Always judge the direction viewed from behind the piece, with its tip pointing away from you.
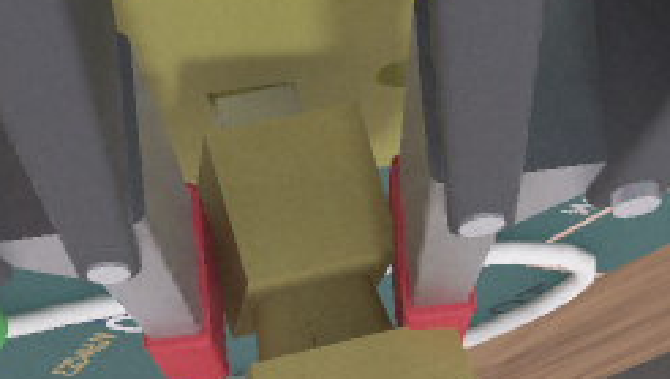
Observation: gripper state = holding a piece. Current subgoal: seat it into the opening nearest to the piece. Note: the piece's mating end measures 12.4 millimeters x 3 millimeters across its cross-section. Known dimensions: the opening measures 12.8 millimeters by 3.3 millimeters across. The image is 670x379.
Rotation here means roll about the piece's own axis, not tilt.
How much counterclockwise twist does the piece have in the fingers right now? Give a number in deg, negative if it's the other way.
-14

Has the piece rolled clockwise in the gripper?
Yes
